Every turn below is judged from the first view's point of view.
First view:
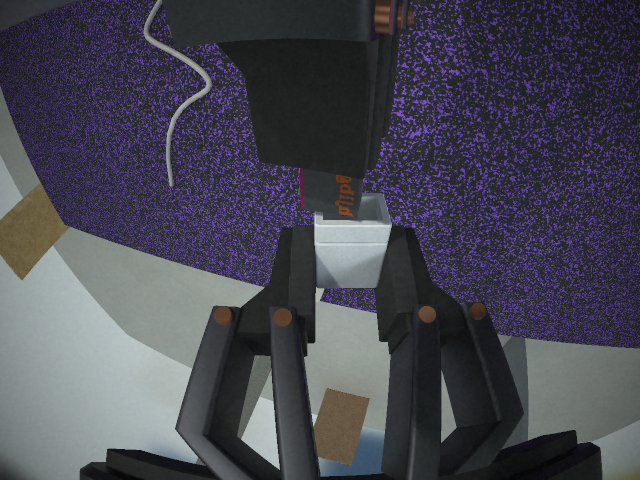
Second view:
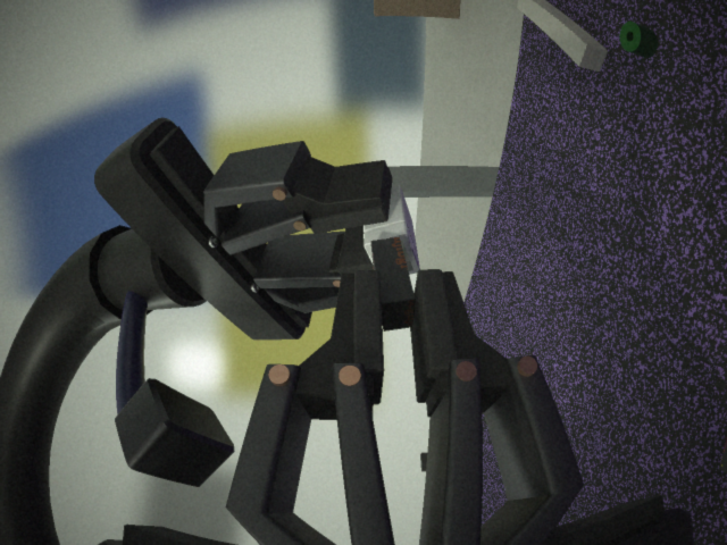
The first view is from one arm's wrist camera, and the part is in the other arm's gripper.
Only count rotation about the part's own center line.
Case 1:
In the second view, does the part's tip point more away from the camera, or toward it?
Away

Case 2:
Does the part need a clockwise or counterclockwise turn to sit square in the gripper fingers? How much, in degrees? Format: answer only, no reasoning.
Clockwise, 4 degrees
